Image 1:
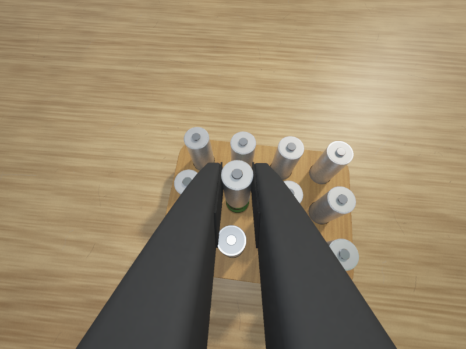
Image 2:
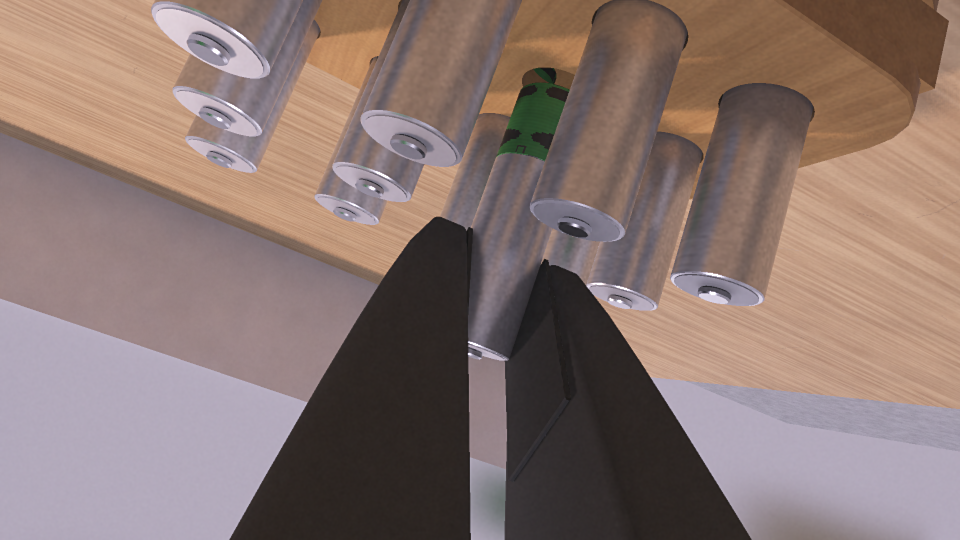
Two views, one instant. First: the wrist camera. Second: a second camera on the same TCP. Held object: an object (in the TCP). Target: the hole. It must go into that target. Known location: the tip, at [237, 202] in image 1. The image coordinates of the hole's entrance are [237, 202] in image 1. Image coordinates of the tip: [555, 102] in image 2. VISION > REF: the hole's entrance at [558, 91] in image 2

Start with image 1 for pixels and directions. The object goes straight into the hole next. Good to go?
Yes. It's lined up and straight, so slide it straight in.
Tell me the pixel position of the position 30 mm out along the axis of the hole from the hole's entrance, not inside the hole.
[237, 189]
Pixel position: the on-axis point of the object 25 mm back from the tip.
[237, 190]
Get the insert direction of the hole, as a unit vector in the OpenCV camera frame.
[0.01, 0.35, 0.94]
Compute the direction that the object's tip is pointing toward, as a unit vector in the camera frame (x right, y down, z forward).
[0.02, 0.35, 0.94]
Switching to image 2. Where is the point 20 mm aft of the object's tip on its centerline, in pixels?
[522, 195]
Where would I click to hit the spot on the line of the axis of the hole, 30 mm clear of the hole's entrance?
[509, 231]
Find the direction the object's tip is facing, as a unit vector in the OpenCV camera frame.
[0.33, -0.92, 0.20]
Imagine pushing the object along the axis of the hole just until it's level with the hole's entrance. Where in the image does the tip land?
[559, 90]
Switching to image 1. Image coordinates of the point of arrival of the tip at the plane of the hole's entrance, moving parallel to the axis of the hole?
[237, 203]
